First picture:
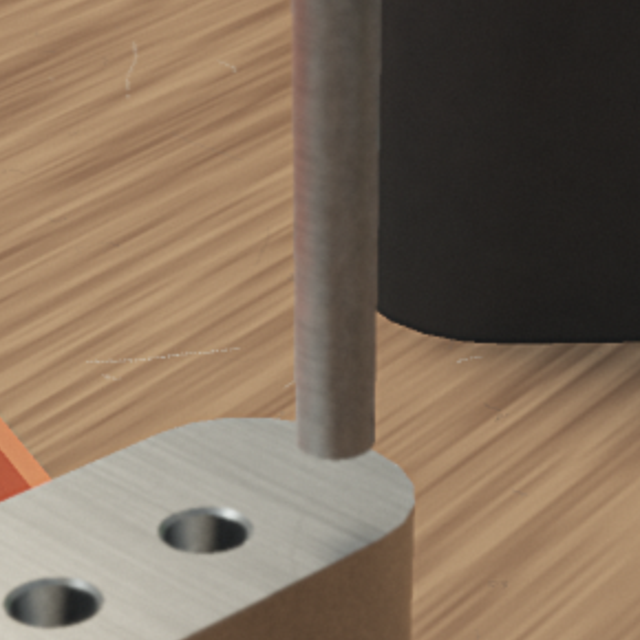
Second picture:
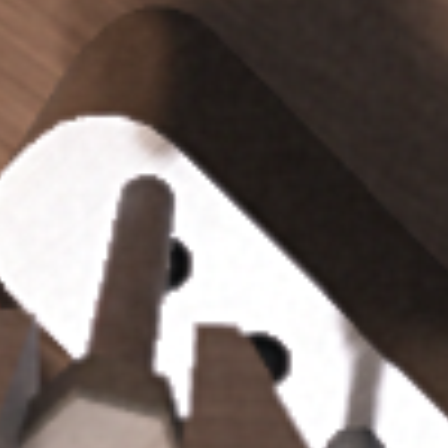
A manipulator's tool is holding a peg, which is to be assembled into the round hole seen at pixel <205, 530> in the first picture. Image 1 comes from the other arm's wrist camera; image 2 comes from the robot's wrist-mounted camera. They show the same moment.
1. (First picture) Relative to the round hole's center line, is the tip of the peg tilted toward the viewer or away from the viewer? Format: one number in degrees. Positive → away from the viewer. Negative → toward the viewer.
+4

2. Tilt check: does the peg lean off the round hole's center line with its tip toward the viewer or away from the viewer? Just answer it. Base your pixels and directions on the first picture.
Away

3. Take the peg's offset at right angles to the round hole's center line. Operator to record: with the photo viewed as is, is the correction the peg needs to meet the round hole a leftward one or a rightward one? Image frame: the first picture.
Leftward

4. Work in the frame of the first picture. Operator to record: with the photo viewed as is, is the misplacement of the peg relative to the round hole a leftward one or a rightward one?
Rightward

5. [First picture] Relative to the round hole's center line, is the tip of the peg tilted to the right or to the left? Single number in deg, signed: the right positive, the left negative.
0

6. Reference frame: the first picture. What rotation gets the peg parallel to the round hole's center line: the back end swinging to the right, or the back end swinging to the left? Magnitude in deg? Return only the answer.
0°

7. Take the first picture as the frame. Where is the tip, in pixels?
[335, 439]

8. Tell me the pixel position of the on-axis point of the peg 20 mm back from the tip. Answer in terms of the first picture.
[335, 180]

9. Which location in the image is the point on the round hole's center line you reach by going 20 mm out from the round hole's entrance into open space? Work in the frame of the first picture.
[198, 275]

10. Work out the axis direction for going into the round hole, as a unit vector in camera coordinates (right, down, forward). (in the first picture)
[-0.01, 0.82, 0.58]

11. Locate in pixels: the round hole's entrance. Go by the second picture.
[160, 263]

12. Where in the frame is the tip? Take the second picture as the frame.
[147, 202]

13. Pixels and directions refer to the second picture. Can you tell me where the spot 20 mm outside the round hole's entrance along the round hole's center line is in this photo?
[133, 353]

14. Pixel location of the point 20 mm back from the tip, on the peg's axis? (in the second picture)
[132, 290]

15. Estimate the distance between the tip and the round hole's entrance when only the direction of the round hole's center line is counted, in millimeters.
7.2

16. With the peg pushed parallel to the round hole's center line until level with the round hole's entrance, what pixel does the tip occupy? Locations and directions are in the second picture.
[156, 175]

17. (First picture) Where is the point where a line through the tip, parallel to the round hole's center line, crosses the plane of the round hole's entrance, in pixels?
[334, 526]
